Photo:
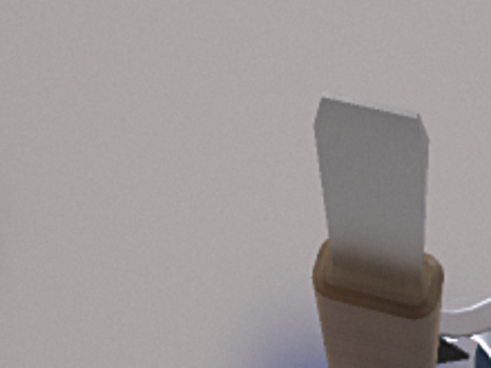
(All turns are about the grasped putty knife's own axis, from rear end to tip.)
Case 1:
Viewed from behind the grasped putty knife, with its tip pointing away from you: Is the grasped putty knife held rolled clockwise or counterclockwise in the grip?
Counterclockwise

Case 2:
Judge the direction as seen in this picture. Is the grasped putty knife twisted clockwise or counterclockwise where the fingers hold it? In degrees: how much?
17° clockwise

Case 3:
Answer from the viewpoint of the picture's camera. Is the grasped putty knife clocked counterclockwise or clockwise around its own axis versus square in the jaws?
Clockwise

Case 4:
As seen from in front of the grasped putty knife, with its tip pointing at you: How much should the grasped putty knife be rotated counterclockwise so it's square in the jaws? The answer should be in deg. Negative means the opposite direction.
17
